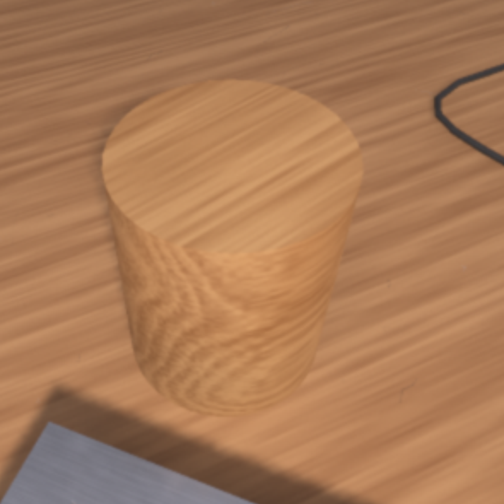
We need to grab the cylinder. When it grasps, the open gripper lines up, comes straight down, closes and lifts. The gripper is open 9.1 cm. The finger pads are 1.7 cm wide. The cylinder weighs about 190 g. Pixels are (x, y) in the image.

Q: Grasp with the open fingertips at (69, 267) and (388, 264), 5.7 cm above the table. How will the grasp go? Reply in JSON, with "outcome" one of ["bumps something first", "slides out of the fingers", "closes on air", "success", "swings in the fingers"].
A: {"outcome": "success"}
